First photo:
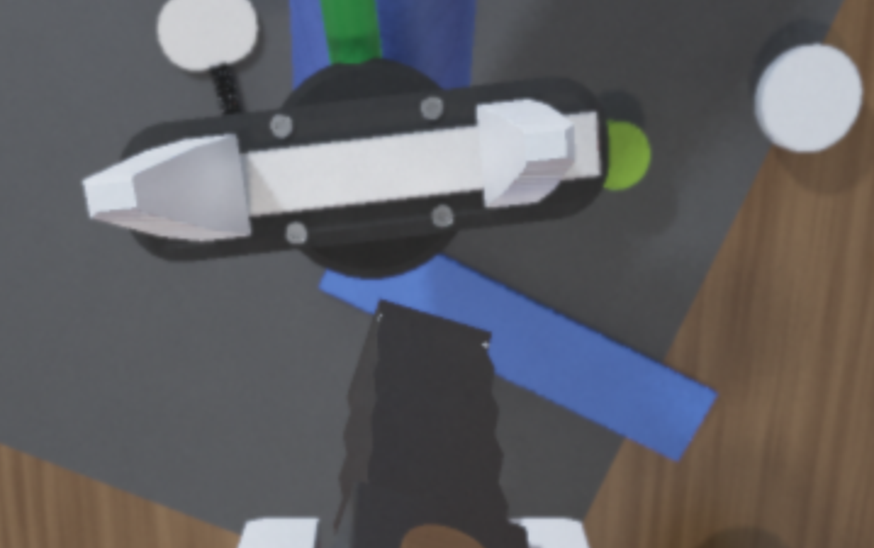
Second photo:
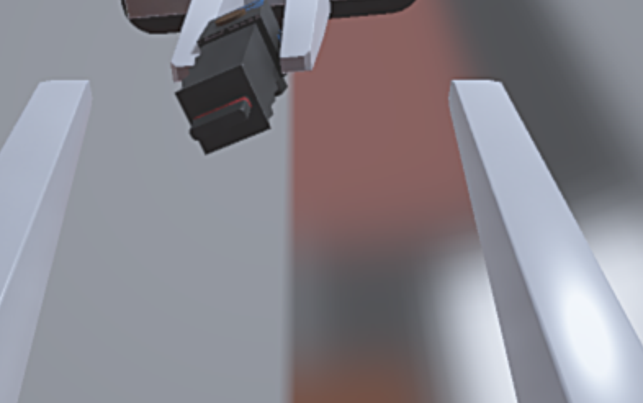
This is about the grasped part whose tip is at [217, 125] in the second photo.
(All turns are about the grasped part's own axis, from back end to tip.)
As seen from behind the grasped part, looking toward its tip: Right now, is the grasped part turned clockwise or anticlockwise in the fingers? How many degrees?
18.2° clockwise
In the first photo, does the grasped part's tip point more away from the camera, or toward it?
Away
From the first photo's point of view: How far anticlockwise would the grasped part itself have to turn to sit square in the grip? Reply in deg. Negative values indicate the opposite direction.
18.2
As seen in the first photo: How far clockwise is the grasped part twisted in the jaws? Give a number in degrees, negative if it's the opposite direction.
18.2
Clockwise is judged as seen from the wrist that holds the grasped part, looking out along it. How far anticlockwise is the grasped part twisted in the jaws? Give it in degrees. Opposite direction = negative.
-18.2
